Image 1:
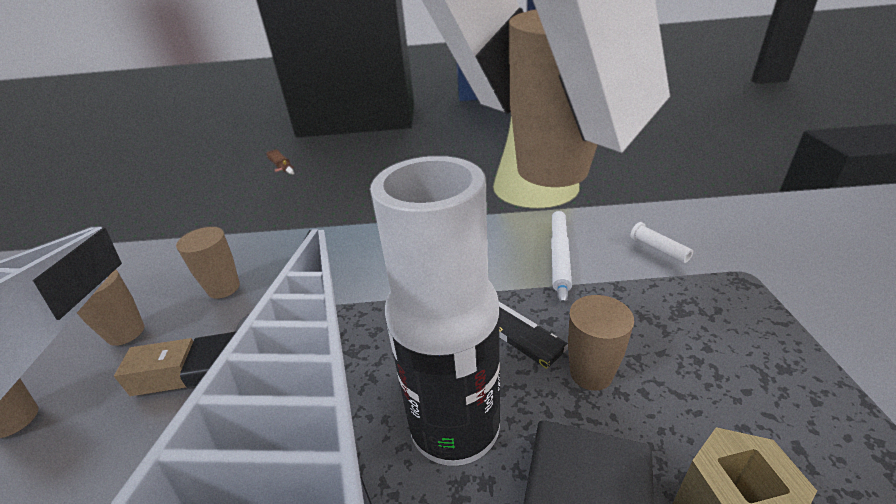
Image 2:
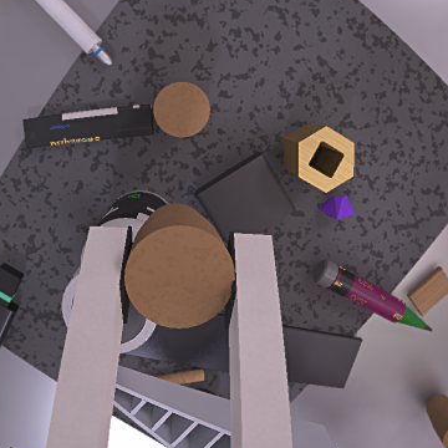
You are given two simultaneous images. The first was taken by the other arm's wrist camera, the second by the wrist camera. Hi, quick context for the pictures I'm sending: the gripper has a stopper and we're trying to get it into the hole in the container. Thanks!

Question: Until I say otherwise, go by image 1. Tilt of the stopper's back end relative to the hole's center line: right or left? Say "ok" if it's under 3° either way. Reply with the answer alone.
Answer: ok
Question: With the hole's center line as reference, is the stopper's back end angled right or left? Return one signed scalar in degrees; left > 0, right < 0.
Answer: -1
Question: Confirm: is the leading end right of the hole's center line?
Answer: yes
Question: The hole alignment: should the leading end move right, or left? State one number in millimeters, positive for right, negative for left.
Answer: -32.7
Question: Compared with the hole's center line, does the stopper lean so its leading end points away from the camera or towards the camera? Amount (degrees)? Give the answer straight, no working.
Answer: 3° away
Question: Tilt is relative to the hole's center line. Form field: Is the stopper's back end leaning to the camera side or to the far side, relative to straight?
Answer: The back end leans 3° to the camera side.
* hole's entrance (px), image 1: (427, 180)
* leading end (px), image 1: (552, 169)
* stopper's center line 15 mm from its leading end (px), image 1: (557, 113)
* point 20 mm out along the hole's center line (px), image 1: (419, 105)
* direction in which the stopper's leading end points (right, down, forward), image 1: [0.06, 0.77, 0.63]
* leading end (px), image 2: (175, 233)
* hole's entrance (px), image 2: (108, 311)
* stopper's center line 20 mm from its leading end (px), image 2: (177, 256)
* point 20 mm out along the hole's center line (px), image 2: (98, 341)
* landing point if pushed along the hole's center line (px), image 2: (175, 232)
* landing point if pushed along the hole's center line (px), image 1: (552, 172)
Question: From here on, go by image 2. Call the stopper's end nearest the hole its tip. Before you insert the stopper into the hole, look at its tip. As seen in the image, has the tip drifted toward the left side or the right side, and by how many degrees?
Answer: The left side, 3 degrees
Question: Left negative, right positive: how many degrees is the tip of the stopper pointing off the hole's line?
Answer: -3°
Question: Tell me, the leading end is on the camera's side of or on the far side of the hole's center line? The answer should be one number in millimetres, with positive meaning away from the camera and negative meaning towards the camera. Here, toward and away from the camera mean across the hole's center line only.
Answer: -29.9
